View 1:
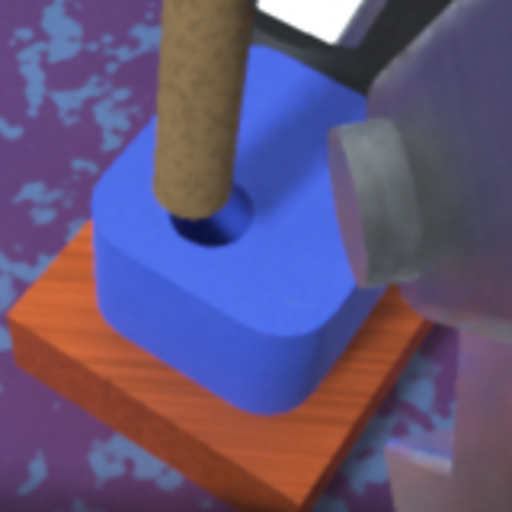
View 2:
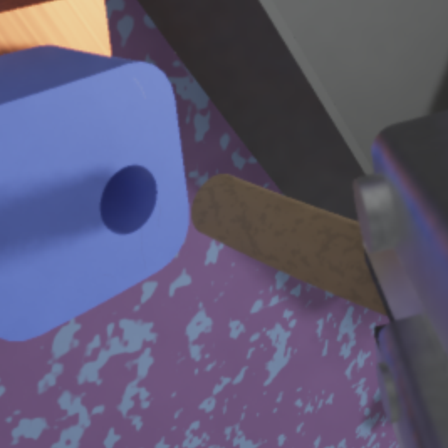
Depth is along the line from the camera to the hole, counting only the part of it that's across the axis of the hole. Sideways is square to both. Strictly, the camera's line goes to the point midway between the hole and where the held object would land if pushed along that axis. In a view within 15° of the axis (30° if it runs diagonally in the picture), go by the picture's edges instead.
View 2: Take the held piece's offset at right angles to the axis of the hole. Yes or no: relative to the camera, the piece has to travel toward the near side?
Yes

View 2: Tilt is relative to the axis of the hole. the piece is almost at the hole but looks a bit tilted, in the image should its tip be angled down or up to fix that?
its tip should be angled down.

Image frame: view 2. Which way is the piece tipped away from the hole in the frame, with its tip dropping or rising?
rising

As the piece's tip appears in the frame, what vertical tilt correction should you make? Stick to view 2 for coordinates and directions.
Tip tilted down

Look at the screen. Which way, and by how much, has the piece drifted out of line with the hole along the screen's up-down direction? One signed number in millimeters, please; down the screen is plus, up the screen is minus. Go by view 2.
-4 mm

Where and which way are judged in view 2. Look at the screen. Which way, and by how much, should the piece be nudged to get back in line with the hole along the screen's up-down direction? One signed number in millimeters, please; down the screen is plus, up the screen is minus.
+4 mm

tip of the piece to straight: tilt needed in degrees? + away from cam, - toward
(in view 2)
-3°

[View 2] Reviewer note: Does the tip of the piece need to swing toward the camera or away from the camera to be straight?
The tip needs to swing 3° toward the camera.

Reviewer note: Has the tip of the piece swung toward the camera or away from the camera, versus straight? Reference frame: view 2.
The tip has swung 3° away from the camera.
